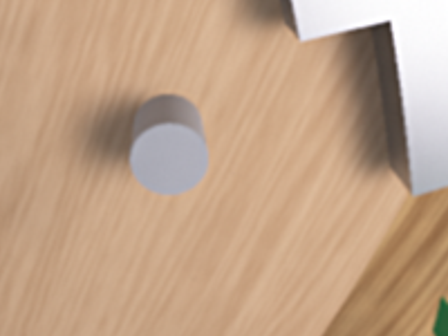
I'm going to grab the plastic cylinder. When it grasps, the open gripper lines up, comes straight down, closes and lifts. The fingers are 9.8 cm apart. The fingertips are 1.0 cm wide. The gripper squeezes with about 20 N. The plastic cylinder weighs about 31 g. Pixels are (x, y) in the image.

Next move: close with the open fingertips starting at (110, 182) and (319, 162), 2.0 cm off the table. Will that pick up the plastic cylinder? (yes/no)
no
